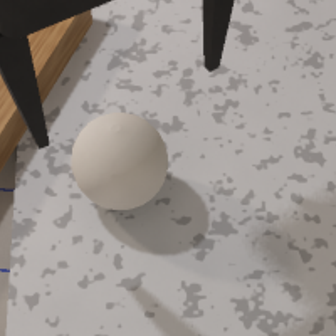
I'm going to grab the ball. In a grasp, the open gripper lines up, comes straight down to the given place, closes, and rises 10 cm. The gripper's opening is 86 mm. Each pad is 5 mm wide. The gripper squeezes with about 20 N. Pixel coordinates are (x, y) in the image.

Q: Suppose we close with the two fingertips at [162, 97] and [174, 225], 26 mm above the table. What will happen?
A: A finger catches its edge, and pushes it aside.
